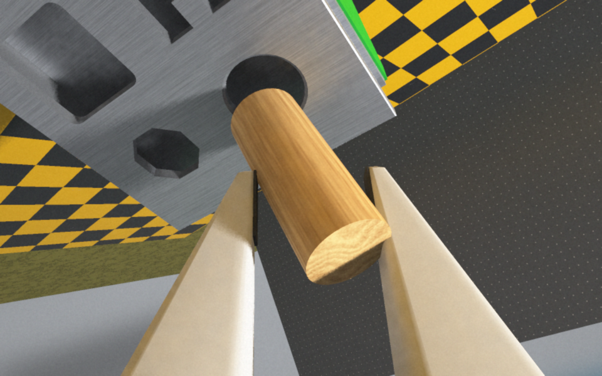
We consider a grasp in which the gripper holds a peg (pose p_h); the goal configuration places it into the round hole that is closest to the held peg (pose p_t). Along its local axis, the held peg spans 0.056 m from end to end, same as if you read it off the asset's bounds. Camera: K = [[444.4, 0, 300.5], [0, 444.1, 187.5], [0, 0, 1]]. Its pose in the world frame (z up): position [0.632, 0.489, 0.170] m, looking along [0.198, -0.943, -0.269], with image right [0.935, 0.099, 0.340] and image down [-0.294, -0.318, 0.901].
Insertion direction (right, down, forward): [-0.05, -0.70, 0.71]
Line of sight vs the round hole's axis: 33 deg
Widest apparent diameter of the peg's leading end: 71 px
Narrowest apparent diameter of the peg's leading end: 55 px

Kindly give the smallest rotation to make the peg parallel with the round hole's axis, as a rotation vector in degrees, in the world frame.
[-2, -19, 9]
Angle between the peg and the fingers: 23 deg
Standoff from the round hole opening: 6.4 mm
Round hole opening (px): [265, 93]

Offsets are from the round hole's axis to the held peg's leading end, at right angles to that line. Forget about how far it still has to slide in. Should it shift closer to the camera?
Yes

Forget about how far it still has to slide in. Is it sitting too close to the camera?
No
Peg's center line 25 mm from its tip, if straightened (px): [264, 174]

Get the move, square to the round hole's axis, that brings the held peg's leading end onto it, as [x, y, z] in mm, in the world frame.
[0.7, 4.9, -2.4]
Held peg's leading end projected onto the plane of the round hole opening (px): [265, 108]
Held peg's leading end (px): [265, 120]
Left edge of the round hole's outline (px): [225, 91]
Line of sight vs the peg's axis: 40 deg
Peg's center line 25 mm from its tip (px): [296, 170]
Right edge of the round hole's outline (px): [304, 94]

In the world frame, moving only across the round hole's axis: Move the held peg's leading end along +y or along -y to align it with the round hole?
+y
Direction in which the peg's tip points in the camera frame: [-0.40, -0.65, 0.65]

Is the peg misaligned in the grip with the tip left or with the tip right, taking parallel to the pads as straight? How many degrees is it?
21 deg left

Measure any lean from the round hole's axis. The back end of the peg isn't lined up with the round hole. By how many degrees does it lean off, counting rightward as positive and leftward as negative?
+21°

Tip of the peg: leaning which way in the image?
Left
